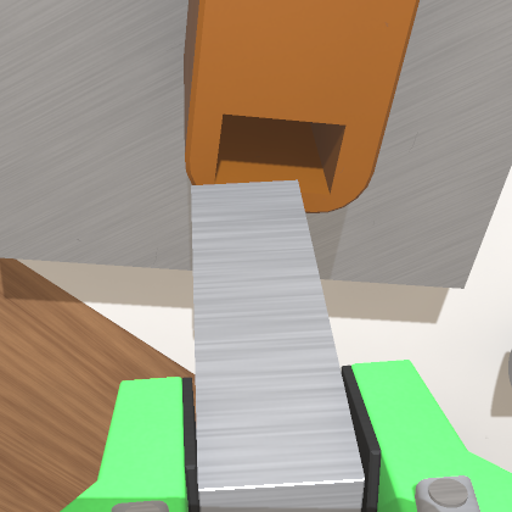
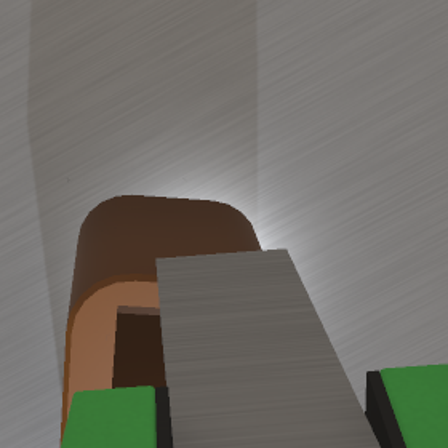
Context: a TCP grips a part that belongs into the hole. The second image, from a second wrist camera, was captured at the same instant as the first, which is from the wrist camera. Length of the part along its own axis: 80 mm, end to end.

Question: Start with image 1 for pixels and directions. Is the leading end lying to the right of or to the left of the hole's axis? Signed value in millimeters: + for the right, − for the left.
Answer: -9.0
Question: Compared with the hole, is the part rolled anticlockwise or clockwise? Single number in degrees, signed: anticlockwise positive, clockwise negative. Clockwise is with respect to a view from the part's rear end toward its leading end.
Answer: 9
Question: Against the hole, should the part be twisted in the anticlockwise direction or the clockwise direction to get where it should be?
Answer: clockwise
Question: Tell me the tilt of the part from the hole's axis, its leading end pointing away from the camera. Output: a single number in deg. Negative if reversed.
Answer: 0
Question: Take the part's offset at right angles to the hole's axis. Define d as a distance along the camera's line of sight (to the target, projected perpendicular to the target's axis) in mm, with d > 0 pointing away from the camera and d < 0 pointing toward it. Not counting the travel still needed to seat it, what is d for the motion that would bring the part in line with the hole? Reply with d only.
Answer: -11.0
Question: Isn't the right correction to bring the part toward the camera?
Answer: Yes
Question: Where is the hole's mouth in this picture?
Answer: (278,156)
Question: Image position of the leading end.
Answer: (245,209)
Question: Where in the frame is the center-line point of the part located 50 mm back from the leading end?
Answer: (263,367)
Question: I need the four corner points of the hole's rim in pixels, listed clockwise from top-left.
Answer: (222,114), (346,125), (329,194), (214,185)
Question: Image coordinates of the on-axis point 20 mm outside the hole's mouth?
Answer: (288,206)
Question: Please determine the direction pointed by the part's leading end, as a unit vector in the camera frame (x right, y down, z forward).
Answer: [-0.05, -0.63, 0.77]
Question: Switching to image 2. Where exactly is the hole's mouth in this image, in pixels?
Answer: (185,352)
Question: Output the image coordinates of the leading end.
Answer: (223,290)
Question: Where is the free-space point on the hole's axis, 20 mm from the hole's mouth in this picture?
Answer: (192,401)
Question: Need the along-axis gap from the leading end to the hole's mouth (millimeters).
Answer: 1.6 mm
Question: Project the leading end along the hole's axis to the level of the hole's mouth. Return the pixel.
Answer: (222,287)
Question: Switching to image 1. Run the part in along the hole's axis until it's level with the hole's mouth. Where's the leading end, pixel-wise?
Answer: (244,206)
